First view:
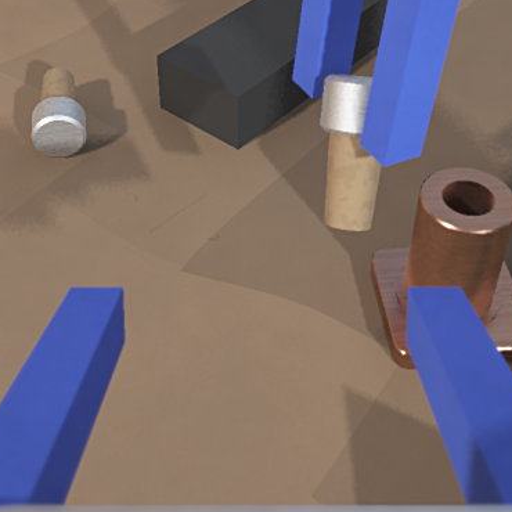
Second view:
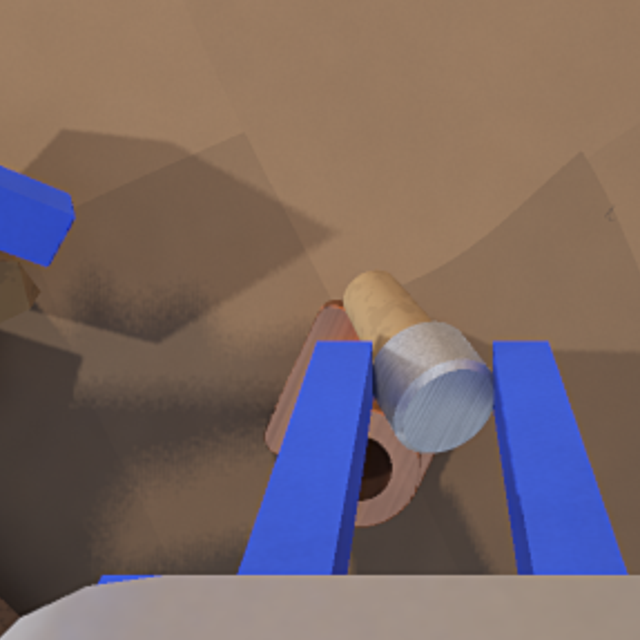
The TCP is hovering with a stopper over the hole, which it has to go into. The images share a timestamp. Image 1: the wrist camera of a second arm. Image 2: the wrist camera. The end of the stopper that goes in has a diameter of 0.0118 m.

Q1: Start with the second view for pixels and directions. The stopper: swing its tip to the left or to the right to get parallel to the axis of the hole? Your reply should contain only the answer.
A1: Right
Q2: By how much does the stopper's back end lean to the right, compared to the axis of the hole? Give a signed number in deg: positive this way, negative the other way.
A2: +28
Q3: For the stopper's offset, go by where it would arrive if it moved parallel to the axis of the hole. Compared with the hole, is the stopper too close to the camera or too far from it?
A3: Too close
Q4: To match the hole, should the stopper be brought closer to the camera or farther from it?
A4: Farther
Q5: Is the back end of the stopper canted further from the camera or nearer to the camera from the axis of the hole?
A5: Further
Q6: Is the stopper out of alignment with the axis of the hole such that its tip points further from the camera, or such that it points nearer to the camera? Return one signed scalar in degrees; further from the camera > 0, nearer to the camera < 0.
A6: -15
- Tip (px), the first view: [347, 224]
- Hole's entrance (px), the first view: [468, 197]
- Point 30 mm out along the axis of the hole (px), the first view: [492, 93]
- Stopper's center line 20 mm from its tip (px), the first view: [357, 134]
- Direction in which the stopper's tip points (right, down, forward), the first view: [-0.10, 0.99, 0.14]
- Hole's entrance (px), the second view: [358, 468]
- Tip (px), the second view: [371, 295]
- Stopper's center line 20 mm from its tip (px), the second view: [416, 363]
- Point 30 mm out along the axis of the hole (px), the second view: [341, 552]
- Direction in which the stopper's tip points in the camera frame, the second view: [-0.41, -0.43, 0.81]
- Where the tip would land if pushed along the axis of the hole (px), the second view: [372, 290]
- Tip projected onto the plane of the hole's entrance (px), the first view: [346, 238]
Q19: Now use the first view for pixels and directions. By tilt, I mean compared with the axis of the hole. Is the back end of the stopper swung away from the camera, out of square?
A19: Yes
